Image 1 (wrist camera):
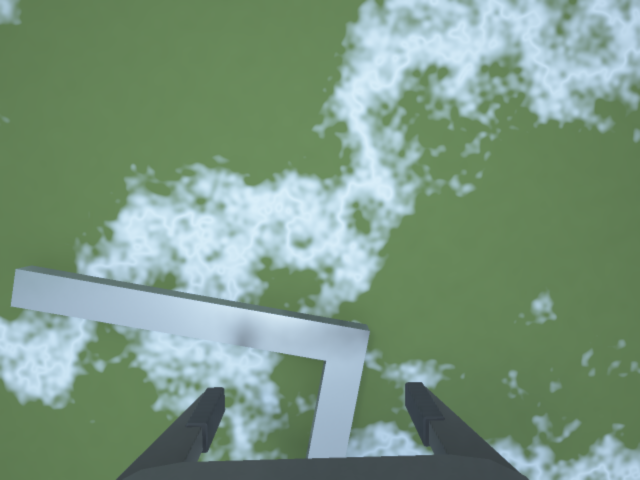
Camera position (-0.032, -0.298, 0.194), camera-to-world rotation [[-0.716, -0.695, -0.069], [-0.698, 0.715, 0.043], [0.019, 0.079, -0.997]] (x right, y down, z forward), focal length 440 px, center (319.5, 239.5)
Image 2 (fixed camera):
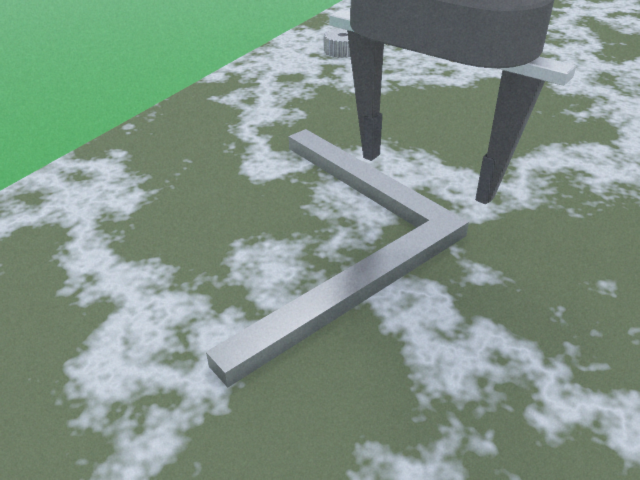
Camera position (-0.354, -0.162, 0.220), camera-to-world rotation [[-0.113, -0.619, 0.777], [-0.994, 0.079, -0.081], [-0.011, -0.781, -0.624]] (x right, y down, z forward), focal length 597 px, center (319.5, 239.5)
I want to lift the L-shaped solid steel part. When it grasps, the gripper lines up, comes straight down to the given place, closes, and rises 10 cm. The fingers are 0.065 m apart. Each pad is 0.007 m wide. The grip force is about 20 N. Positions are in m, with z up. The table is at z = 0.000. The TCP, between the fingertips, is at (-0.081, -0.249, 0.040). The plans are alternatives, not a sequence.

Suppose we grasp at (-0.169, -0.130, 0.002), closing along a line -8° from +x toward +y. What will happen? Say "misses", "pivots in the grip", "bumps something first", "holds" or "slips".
slips

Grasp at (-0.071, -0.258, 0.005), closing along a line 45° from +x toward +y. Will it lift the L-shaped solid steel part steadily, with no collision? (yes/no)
no

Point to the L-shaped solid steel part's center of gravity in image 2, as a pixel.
(356, 231)
